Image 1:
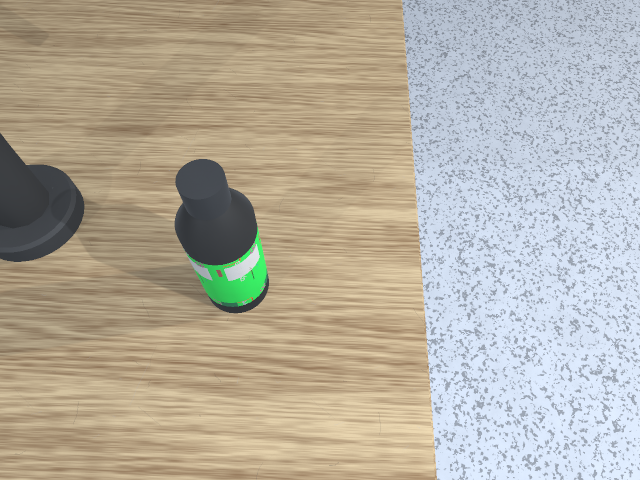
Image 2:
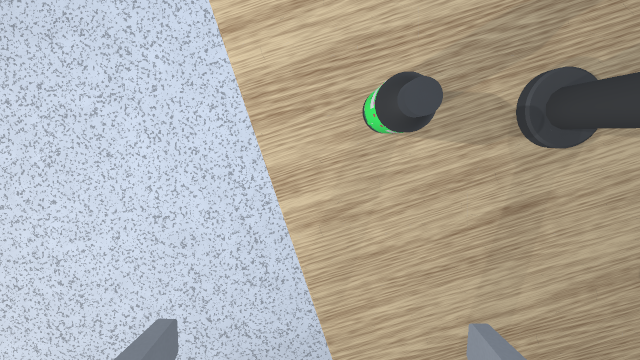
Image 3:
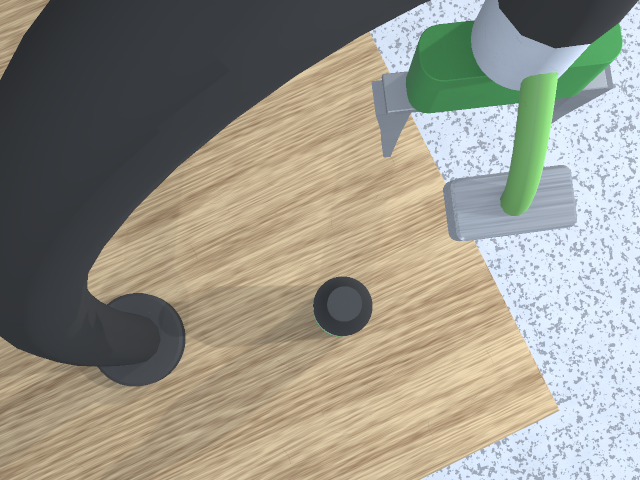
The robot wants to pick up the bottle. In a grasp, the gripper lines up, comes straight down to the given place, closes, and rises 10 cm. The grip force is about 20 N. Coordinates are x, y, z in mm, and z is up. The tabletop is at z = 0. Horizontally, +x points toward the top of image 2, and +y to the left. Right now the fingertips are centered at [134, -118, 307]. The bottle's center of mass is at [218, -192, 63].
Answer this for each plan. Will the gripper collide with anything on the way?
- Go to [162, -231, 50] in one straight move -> Yes
